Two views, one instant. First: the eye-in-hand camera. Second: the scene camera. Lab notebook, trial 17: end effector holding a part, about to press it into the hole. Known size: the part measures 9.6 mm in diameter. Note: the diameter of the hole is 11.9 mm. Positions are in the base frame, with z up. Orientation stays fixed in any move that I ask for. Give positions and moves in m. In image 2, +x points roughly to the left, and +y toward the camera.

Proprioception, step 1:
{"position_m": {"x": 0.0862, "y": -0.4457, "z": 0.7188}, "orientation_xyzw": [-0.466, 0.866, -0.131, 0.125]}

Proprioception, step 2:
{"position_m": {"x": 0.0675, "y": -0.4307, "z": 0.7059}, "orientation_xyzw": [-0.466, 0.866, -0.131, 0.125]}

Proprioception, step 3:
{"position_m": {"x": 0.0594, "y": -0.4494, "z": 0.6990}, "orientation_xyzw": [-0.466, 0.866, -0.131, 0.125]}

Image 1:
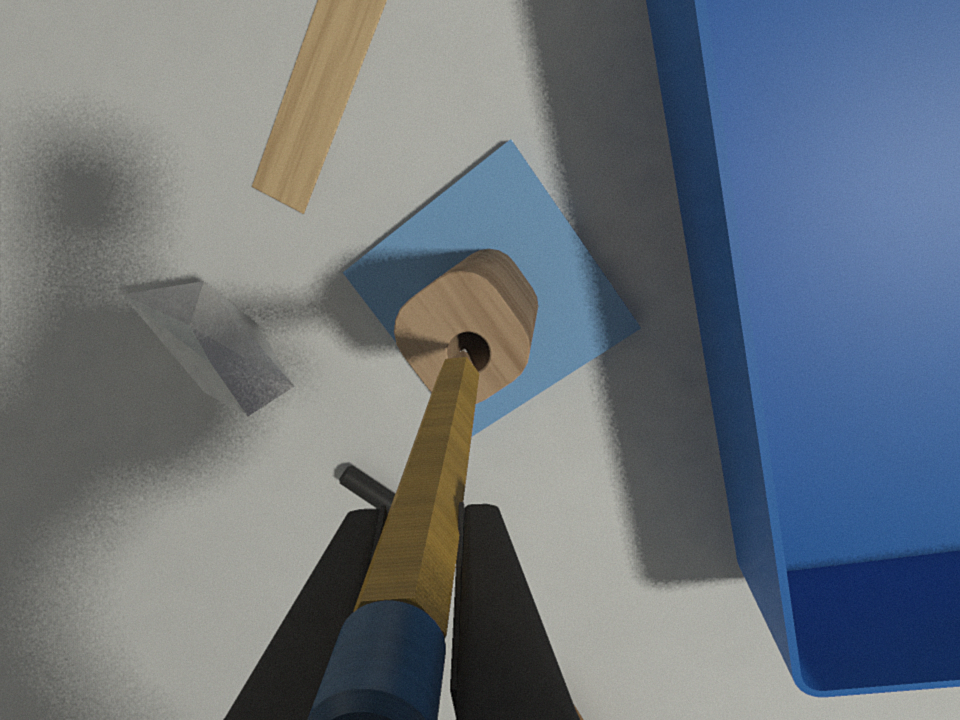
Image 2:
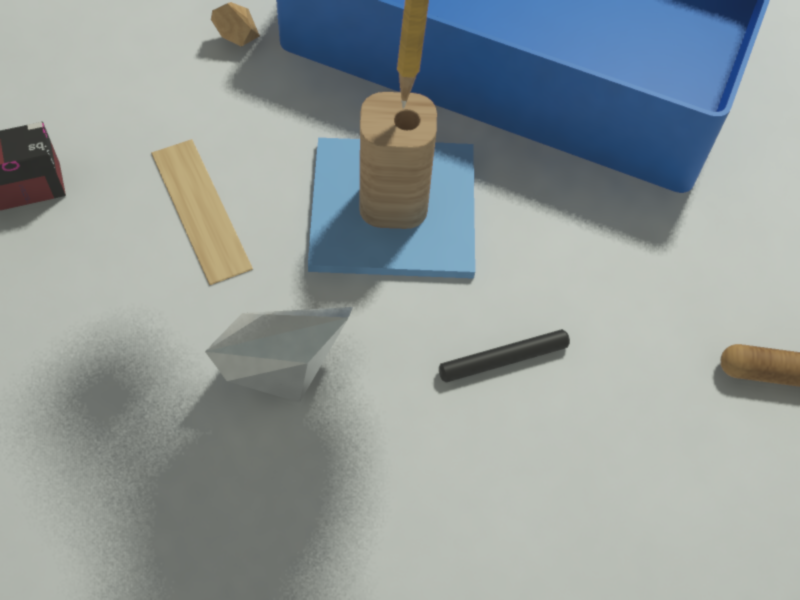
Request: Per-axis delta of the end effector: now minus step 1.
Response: {"x": -0.0268, "y": -0.0037, "z": -0.0198}

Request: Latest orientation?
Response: [-0.466, 0.866, -0.131, 0.125]

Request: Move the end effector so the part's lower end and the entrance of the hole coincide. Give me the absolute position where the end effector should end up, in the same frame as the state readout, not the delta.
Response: {"x": 0.0575, "y": -0.4481, "z": 0.6924}
